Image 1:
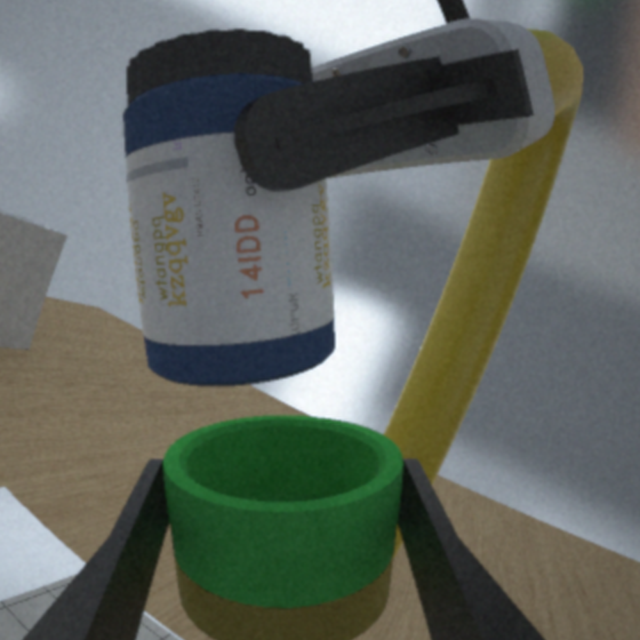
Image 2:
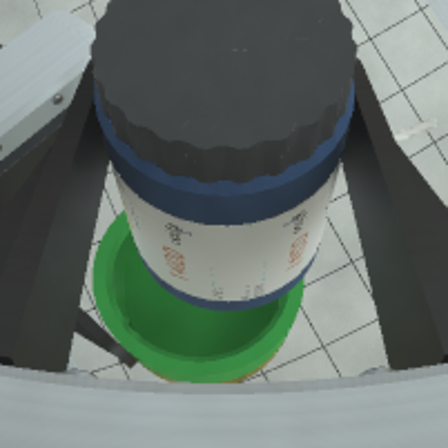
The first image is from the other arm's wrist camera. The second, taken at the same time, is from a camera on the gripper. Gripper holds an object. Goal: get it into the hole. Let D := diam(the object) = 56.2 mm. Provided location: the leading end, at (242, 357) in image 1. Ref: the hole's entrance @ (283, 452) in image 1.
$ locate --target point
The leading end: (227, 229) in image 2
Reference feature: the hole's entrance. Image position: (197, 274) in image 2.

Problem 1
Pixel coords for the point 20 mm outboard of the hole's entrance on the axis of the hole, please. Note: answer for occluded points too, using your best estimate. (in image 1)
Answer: (282, 390)
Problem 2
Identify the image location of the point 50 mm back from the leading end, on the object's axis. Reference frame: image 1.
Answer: (227, 187)
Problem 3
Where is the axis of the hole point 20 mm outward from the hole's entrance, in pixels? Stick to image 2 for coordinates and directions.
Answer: (194, 258)
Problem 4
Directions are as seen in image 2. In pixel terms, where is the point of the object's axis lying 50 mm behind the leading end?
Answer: (225, 142)
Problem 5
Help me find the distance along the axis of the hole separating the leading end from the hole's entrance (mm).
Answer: 29 mm
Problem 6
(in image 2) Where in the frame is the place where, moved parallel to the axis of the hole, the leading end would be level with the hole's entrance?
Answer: (228, 257)
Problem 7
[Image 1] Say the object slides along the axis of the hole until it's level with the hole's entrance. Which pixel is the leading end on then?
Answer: (244, 448)
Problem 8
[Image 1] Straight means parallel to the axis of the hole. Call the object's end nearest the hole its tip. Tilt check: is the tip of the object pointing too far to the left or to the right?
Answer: right
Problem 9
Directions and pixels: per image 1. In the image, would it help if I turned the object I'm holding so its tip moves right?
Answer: No
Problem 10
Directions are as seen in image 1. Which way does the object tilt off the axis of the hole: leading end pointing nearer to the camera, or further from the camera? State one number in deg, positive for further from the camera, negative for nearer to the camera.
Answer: 4
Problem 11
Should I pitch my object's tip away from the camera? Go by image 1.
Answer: No.
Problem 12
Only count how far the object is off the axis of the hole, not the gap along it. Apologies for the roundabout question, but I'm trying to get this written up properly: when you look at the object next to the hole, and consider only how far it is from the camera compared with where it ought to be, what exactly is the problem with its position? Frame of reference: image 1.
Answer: It's too far from the camera
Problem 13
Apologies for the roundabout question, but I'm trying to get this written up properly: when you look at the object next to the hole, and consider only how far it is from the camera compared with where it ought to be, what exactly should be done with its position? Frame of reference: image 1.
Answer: Move it closer to the camera
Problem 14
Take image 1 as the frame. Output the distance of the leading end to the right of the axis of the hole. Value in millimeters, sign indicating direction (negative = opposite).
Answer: -12
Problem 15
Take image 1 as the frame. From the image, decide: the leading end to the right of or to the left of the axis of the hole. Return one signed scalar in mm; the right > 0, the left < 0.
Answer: -12
